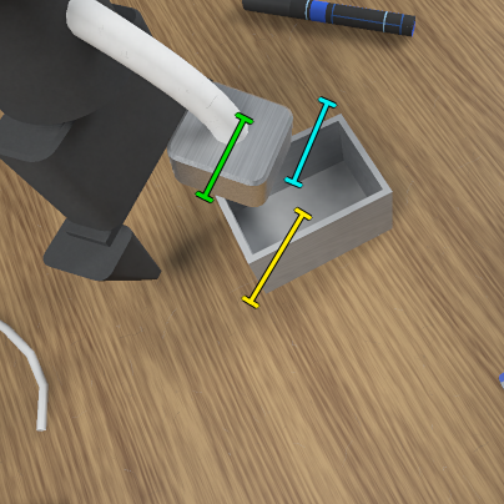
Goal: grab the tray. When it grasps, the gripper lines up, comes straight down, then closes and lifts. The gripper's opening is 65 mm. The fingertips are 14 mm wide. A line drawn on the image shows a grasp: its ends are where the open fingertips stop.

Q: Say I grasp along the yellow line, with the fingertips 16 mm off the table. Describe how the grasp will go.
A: It's held firmly, and lifts cleanly.
